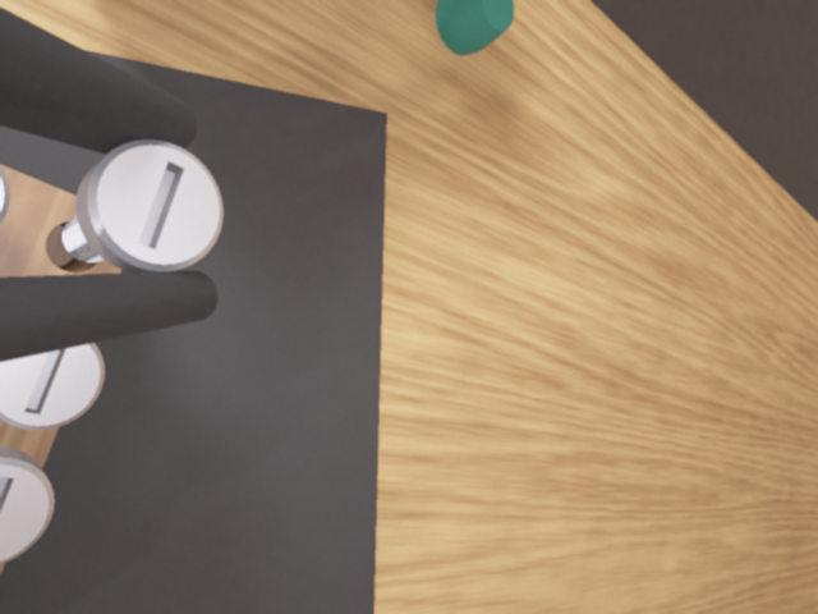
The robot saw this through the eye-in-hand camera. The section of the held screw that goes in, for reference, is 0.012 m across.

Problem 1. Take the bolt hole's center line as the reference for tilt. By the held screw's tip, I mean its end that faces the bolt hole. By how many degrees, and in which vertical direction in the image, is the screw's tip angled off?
5.9° down
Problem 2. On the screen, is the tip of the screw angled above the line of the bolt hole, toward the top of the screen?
No
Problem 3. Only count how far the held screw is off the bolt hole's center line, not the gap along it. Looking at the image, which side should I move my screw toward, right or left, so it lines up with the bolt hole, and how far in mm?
Left, 2.6 mm
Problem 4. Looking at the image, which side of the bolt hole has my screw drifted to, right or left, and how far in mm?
Right, 2.6 mm
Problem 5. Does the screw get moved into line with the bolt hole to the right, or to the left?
left
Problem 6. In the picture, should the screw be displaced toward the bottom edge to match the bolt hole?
Yes
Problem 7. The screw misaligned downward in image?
No
